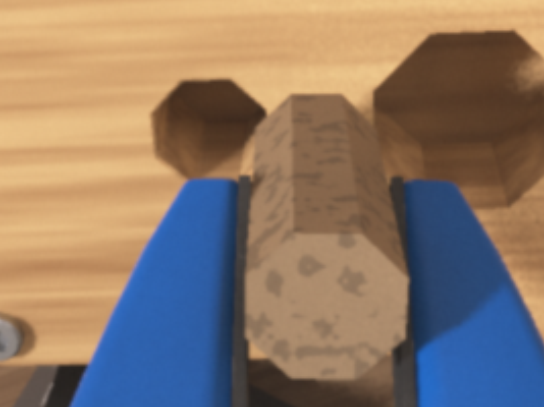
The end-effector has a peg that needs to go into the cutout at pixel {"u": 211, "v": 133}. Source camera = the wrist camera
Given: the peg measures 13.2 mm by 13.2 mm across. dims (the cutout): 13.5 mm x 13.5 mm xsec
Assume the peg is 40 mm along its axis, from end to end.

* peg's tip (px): (315, 151)
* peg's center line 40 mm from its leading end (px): (326, 307)
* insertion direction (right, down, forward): [0.02, -0.50, 0.87]
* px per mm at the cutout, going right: 8.4
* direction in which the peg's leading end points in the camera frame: [-0.01, -0.40, 0.92]
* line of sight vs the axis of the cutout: 25°
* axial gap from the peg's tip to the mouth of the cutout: 10 mm
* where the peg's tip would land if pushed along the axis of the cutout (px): (316, 114)
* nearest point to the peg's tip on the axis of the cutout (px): (203, 172)

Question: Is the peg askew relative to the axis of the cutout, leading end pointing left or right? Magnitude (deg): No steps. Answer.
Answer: left, 1°

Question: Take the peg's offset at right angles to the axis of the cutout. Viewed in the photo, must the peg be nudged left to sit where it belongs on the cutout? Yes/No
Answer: Yes

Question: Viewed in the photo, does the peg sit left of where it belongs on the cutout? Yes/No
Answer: No

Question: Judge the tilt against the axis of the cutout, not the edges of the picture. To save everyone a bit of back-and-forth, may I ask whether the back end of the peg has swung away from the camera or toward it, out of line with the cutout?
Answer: Toward

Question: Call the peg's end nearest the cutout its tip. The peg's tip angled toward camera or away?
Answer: away

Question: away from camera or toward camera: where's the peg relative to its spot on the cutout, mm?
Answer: toward camera, 4 mm

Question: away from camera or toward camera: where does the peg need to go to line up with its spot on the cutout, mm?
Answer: away from camera, 4 mm
